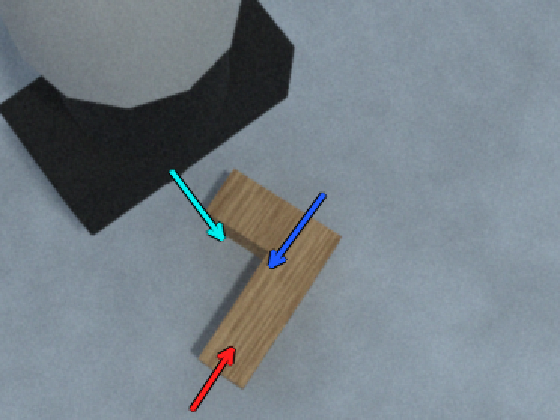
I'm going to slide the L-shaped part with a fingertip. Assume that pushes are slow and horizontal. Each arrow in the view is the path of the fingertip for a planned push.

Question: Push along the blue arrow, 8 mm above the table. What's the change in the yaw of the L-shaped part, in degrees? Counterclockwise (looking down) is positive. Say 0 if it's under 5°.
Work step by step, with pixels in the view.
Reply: The push goes from [322, 195] to [271, 265].
In the view, it goes mostly down.
The center of mass is at [264, 275].
The push's line passes through the center of mass.
Pushing down, through the center of mass, slides it with almost no turn.
Answer: 0
